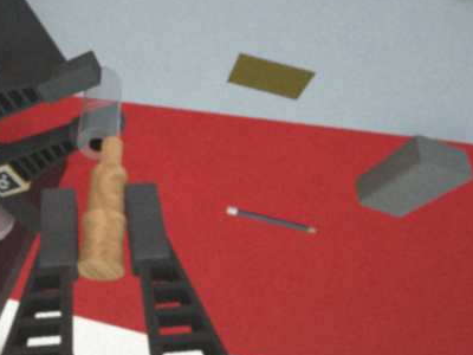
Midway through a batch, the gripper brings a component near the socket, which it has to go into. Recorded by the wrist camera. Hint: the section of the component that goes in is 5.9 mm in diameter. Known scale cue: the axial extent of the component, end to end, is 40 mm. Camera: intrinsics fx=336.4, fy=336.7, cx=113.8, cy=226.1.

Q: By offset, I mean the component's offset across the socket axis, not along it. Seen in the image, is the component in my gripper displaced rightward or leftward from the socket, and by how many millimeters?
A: Rightward, 5 mm

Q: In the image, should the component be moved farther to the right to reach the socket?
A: No

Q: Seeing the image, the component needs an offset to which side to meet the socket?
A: The left

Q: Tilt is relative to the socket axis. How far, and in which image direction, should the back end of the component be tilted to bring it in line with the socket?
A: 2° to the right

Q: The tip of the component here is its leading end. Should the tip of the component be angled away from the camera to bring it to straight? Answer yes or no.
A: yes

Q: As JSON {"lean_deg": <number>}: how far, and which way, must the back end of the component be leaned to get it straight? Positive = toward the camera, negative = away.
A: {"lean_deg": 2}

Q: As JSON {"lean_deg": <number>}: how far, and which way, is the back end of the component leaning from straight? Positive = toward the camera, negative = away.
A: {"lean_deg": -2}

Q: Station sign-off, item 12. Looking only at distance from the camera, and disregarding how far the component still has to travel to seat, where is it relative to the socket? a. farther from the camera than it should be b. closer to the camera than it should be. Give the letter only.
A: b
